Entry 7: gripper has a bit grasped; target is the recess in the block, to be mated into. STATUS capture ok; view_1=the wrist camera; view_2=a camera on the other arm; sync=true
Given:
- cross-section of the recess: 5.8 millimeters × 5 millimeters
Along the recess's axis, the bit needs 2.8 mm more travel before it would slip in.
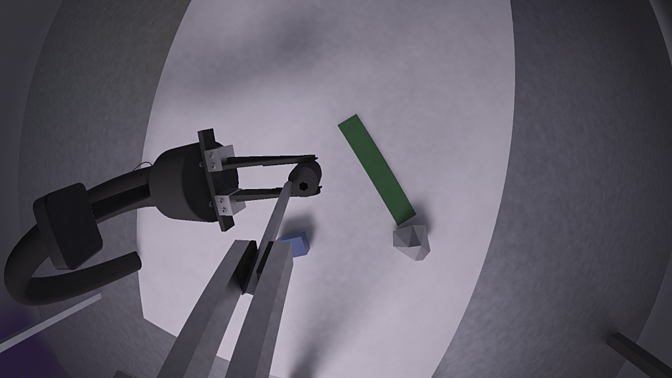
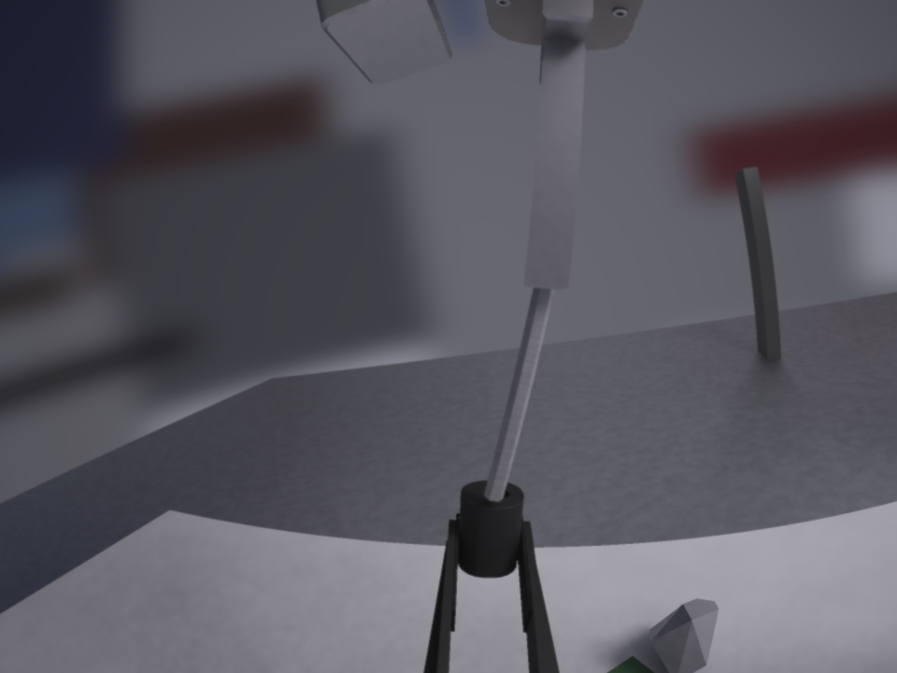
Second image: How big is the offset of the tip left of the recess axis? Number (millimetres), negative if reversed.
2.2
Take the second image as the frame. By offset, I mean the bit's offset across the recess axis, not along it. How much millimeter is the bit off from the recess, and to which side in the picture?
2.2 mm to the left
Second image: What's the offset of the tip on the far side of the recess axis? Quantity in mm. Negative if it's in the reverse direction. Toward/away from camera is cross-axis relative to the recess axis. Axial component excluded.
-8.0
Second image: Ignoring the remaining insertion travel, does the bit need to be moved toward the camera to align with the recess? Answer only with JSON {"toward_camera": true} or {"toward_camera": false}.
{"toward_camera": false}
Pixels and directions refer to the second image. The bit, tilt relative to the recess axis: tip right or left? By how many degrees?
Left, 10°
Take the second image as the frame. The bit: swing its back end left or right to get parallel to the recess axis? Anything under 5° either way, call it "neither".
Left
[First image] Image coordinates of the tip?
(289, 184)
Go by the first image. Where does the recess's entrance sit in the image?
(303, 186)
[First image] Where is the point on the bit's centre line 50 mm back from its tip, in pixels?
(269, 236)
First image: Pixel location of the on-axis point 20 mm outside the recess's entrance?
(297, 197)
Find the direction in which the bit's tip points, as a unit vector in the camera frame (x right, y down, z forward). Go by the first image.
[0.00, -0.45, 0.89]
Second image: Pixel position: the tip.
(493, 497)
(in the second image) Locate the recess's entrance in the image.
(501, 493)
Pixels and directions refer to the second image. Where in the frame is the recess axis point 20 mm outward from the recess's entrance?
(505, 431)
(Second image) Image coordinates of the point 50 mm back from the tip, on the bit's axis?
(536, 323)
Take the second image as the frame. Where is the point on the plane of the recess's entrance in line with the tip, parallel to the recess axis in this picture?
(492, 506)
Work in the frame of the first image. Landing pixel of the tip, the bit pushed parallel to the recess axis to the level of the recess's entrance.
(290, 183)
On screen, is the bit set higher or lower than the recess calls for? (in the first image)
higher
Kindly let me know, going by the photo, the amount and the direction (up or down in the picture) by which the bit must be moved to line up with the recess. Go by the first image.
Down, 1.9 mm
